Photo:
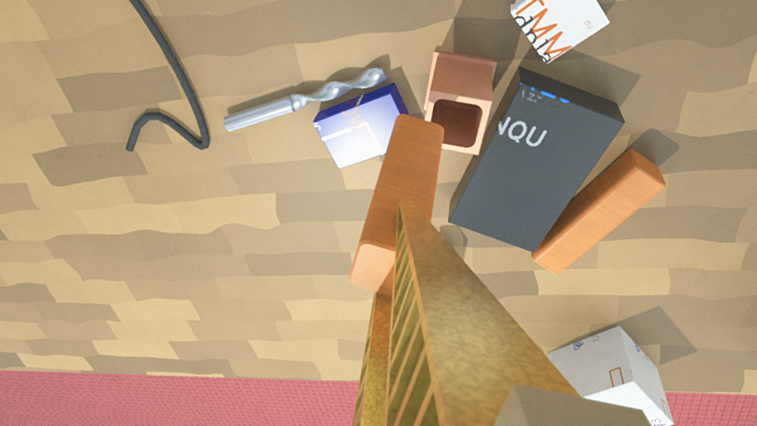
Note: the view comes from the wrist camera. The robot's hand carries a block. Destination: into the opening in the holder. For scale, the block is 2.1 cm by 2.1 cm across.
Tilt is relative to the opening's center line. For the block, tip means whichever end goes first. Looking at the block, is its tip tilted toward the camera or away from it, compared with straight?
toward
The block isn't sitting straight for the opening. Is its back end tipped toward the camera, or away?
Away
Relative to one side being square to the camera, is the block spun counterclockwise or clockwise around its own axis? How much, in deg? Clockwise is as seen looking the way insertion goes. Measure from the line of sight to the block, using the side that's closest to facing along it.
5° clockwise
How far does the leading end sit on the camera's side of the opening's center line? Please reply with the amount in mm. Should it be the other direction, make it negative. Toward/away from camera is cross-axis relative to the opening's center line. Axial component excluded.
2.0
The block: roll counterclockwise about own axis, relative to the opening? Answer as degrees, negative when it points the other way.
-8
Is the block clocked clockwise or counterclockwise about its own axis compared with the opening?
clockwise
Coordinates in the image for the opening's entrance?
(454, 124)
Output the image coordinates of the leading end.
(415, 139)
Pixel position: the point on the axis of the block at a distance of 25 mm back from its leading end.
(407, 171)
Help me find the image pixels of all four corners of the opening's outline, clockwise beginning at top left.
(434, 97), (484, 105), (473, 149), (426, 141)
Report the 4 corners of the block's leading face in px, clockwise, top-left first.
(399, 113), (443, 126), (430, 163), (388, 151)
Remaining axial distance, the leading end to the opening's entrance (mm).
23.3 mm
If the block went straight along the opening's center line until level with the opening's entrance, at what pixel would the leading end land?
(420, 114)
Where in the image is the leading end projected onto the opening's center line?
(451, 149)
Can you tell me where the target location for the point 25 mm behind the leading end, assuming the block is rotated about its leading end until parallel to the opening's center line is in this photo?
(407, 170)
